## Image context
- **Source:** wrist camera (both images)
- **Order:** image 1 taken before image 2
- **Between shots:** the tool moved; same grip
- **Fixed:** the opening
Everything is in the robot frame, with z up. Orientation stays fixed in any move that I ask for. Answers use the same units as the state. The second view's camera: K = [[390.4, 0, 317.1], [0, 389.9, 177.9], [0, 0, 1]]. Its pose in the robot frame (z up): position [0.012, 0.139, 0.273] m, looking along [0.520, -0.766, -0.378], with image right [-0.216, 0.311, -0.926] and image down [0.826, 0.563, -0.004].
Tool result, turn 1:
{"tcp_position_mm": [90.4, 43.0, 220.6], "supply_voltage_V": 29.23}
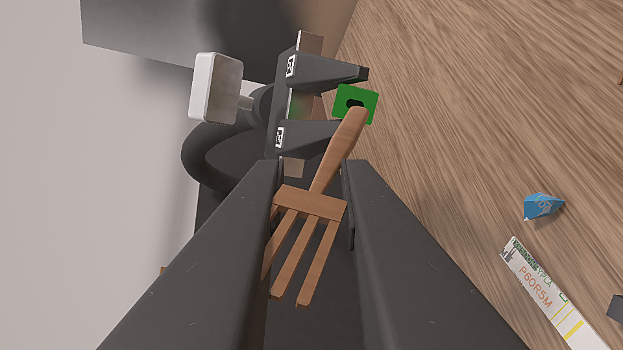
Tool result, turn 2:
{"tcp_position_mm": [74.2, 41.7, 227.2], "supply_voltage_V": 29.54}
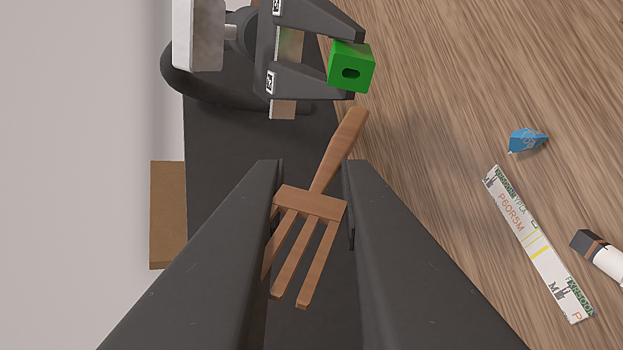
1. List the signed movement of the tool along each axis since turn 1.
[-16.2, -1.3, 6.6]

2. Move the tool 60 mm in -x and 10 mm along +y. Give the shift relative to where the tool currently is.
[-60.0, 10.0, 0.0]
